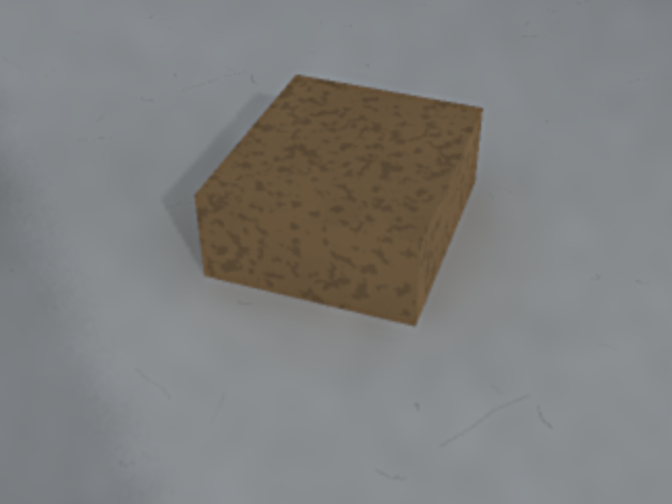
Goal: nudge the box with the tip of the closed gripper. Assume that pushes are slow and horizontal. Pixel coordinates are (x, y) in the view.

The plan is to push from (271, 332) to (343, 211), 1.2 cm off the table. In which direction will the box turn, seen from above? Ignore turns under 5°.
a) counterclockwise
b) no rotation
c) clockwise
b
